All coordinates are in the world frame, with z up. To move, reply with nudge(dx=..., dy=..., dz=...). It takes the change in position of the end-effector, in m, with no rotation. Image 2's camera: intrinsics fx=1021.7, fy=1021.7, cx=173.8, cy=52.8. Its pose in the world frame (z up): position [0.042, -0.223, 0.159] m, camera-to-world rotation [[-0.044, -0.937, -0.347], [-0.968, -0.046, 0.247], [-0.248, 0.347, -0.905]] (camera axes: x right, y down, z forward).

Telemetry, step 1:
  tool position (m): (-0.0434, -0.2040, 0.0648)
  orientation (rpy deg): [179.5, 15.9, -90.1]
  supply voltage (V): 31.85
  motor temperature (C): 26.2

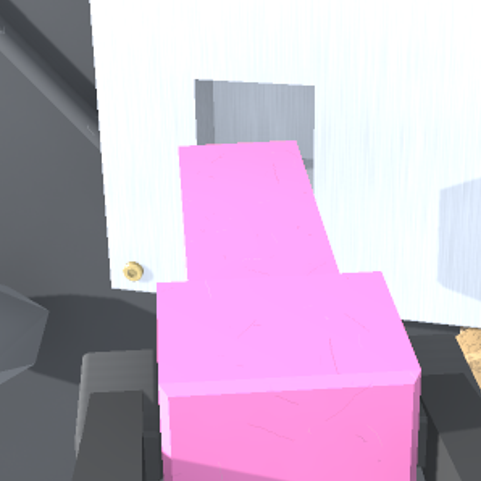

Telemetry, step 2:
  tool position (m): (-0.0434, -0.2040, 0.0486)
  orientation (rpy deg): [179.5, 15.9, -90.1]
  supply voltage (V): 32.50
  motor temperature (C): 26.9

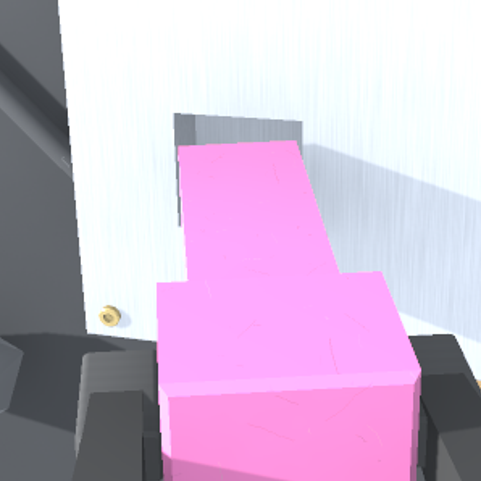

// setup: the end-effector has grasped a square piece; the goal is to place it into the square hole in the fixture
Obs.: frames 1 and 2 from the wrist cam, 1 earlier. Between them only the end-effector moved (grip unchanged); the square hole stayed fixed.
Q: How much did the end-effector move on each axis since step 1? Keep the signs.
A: (0.0000, 0.0000, -0.0162)
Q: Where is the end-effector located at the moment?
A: (-0.0434, -0.2040, 0.0486)
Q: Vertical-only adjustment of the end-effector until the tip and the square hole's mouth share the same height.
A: nudge(dx=0.0000, dy=0.0000, dz=-0.0038)
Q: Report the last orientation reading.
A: [179.5, 15.9, -90.1]
